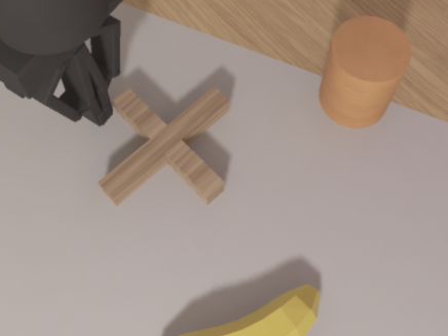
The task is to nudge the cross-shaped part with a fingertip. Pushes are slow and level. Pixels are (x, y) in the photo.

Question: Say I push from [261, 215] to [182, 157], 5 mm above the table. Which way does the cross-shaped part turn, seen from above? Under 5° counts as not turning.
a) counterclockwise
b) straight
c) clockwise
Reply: b
